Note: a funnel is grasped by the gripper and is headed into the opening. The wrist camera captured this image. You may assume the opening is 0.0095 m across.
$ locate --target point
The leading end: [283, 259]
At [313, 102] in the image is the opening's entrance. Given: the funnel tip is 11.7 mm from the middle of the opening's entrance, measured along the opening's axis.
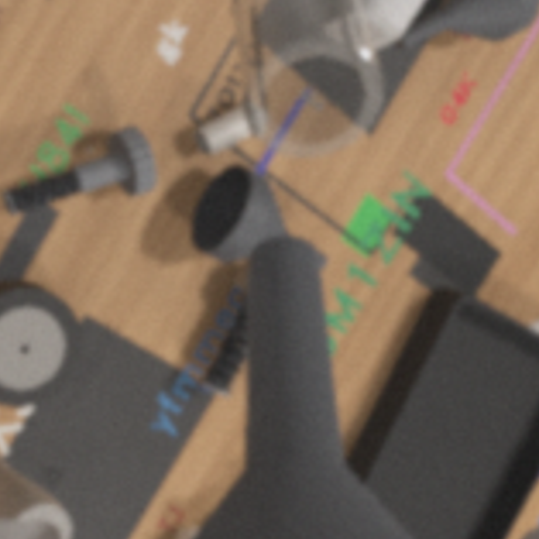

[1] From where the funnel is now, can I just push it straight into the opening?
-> Not yet. Swing the funnel's tail end 4.3° right and 8.0° toward the camera, pivoting on its leading end. Shift the funnel 5.0 mm right and 7.8 mm toward the camera. Then guide it straight in.

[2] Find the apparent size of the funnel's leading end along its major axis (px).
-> 71 px

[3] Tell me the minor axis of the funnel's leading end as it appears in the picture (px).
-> 45 px

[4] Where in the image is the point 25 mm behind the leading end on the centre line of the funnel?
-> [295, 505]

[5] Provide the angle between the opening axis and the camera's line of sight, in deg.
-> 34.0°

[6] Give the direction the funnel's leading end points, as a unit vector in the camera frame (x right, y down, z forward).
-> [0.05, -0.86, 0.51]

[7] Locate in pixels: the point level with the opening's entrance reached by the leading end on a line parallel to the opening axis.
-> [272, 180]

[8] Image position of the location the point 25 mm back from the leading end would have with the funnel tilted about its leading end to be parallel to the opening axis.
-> [314, 480]
